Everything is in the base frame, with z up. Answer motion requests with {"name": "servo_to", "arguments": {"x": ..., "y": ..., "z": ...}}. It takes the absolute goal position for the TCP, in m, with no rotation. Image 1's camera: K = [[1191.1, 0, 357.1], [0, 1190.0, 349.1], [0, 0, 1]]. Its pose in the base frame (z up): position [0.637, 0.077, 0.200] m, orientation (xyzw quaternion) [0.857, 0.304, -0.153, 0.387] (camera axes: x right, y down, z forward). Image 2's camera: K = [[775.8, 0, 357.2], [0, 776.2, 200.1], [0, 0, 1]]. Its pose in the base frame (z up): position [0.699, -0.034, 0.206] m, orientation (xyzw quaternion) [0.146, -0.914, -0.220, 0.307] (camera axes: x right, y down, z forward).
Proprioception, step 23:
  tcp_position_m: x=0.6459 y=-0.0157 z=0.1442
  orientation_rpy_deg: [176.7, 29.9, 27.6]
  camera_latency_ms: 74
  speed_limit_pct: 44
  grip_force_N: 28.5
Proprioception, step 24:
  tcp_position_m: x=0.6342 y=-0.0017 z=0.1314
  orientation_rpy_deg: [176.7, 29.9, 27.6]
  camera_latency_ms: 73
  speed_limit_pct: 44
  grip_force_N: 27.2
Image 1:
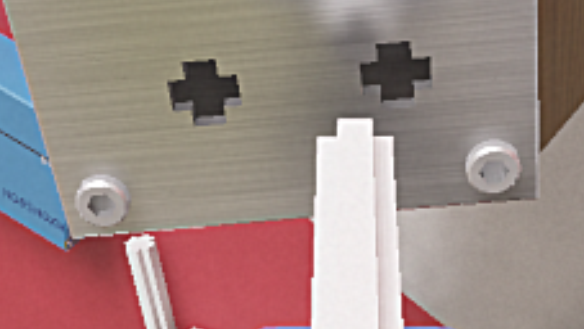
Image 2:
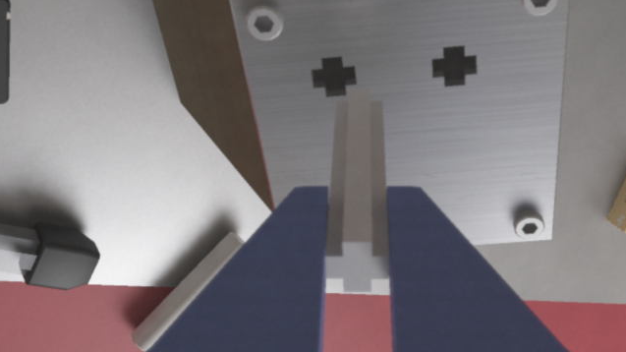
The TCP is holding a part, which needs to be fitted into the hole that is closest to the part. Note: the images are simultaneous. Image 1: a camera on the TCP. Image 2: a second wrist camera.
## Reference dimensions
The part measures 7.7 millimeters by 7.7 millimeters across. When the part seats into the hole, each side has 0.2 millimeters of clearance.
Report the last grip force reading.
27.2 N
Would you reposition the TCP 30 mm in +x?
{"name": "servo_to", "arguments": {"x": 0.6642, "y": -0.0017, "z": 0.1314}}
